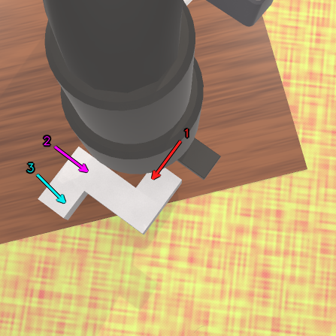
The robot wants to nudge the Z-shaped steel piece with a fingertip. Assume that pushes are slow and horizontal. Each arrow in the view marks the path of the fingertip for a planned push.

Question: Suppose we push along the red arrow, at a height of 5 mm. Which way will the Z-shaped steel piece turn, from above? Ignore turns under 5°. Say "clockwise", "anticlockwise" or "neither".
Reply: clockwise
